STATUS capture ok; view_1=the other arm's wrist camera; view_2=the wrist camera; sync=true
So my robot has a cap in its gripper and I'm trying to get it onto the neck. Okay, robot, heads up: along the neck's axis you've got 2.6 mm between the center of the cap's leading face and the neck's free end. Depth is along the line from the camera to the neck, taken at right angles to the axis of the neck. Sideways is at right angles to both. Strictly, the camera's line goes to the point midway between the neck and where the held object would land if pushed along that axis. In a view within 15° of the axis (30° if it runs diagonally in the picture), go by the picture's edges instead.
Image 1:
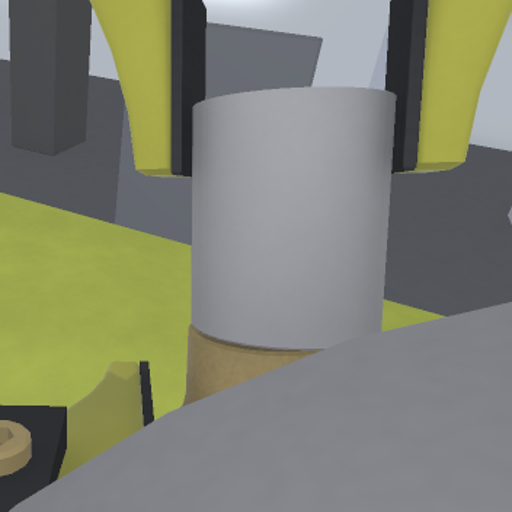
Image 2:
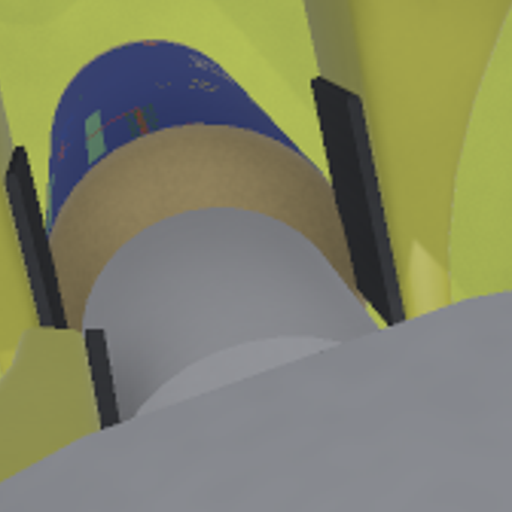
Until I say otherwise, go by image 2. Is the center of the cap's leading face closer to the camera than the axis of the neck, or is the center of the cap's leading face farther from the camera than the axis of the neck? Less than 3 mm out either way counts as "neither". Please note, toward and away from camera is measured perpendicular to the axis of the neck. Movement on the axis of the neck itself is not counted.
closer

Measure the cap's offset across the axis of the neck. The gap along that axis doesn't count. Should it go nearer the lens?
No

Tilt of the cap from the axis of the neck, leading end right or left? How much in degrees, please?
left, 1°

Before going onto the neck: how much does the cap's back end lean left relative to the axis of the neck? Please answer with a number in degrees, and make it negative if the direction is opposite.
-1

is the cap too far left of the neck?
yes

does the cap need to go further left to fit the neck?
no

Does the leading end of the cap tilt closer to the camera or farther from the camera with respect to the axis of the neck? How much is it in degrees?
closer, 2°

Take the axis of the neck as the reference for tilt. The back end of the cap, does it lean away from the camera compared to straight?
Yes
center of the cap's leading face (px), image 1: (281, 324)
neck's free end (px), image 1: (259, 329)
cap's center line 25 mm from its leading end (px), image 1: (288, 135)
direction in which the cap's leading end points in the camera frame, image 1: [0.01, 0.99, 0.15]
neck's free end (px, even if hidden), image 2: (238, 382)
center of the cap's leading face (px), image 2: (214, 334)
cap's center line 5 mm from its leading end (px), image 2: (224, 357)
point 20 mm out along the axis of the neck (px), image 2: (277, 489)
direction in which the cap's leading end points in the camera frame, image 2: [0.00, -0.22, 0.98]
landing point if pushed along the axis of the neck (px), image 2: (211, 324)
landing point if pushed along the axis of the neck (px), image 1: (280, 342)
